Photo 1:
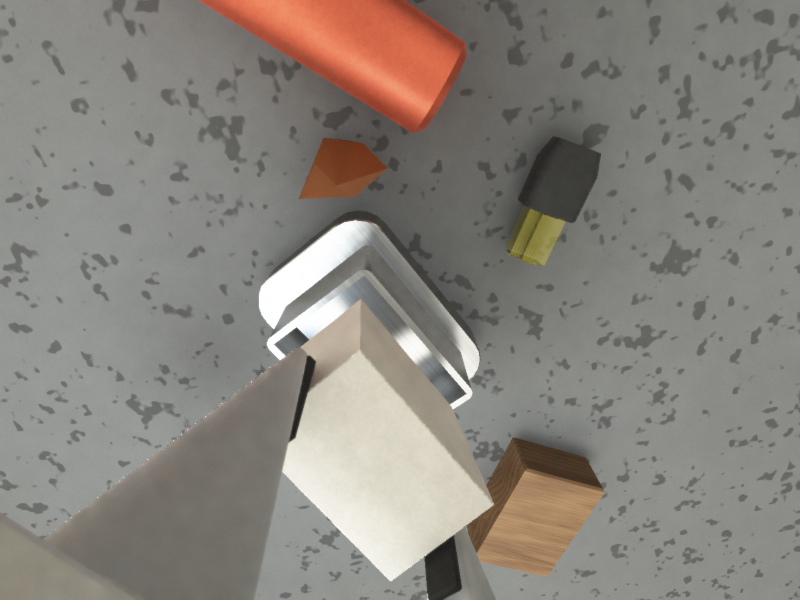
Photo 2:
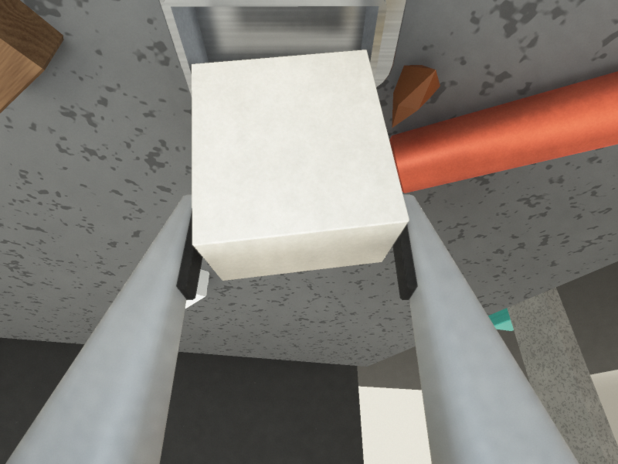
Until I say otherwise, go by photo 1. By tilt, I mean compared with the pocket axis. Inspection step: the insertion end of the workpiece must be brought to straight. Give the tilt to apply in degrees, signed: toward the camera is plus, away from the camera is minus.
12°
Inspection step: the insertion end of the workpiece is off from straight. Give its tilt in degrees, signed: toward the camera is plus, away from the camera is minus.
-12°
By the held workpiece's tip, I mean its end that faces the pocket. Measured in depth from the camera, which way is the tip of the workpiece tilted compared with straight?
Away from the camera
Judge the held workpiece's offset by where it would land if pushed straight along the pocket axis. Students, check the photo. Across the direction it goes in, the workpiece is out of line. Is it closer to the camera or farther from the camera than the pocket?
Closer
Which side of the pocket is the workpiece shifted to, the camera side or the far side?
The camera side, 1 mm.
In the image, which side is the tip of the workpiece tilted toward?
Left
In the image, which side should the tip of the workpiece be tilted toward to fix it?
Right
